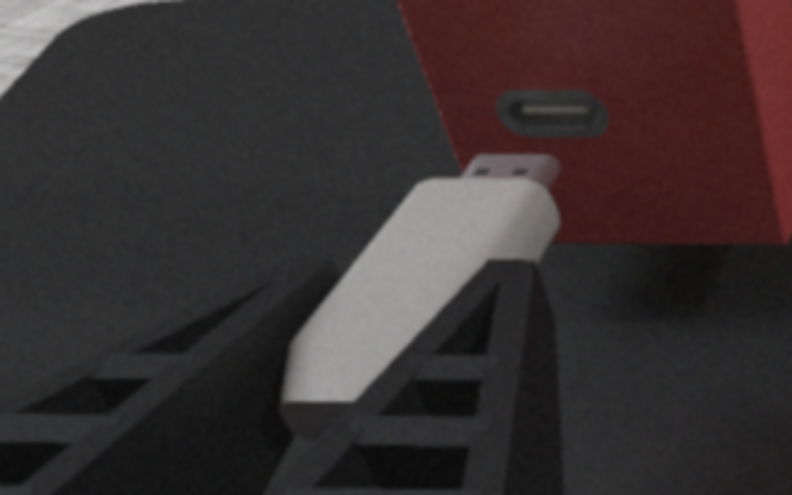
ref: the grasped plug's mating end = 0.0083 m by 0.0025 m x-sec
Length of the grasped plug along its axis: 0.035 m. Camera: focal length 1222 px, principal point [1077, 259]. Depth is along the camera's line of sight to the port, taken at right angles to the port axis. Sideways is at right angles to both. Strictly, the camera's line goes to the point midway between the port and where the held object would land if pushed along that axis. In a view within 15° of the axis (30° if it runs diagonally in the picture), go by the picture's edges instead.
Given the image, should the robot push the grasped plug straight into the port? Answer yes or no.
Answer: Yes. It's lined up and straight, so push it straight in.
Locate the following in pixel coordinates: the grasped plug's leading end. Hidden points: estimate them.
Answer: [518, 163]
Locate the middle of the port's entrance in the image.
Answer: [552, 113]
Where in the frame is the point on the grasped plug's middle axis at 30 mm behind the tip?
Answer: [369, 377]
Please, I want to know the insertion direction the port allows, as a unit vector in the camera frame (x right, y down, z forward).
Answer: [0.02, -0.61, 0.79]
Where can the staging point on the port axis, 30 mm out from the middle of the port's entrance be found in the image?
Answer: [422, 299]
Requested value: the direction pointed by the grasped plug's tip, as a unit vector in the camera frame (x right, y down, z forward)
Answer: [0.02, -0.61, 0.79]
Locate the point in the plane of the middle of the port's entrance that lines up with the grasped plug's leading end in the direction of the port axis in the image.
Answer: [553, 114]
